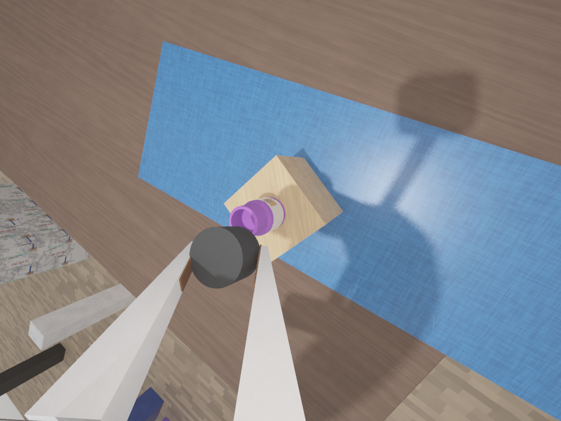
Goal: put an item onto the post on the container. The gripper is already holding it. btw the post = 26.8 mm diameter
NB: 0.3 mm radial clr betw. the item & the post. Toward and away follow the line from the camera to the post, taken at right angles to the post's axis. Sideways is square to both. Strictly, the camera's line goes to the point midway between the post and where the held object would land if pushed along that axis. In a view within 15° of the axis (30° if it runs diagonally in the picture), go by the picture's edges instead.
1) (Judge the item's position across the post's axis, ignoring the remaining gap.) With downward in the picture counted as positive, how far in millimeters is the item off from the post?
+17 mm

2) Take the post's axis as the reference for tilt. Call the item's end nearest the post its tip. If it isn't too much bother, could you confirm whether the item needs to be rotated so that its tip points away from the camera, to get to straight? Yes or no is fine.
No

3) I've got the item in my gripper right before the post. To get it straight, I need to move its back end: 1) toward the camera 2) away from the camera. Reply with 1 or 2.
2

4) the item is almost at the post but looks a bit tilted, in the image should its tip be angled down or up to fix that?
its tip should be angled up.

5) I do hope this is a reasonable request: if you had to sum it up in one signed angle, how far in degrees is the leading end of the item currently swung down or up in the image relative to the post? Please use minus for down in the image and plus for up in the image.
-7.6°

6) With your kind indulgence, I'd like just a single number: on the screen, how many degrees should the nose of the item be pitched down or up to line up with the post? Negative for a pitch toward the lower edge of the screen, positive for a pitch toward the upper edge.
+7.6°

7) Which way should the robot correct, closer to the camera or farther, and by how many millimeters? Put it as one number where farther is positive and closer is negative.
+18 mm

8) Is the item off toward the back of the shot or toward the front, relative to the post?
Toward the front

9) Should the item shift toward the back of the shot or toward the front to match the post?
Toward the back
